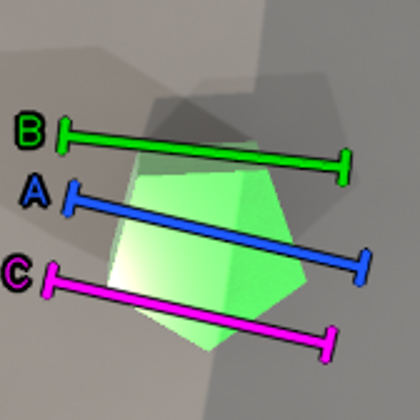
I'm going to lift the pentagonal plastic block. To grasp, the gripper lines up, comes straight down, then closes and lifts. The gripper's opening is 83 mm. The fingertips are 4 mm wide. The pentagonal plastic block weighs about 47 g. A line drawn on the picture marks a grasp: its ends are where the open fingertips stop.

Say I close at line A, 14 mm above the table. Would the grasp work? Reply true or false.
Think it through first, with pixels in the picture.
Open fingertips: [71, 198] and [362, 267]
Way in: clear.
The fingers overlap it by 14 mm from their tips.
Width at the pads: 49 mm
Once gripped, the pads press on it about 10° from head-on.
Weight: about 47 g
Center of mass: [202, 237], 3 mm horizontally from the middle of where it's gripped
The pads can hold that.
Answer: true
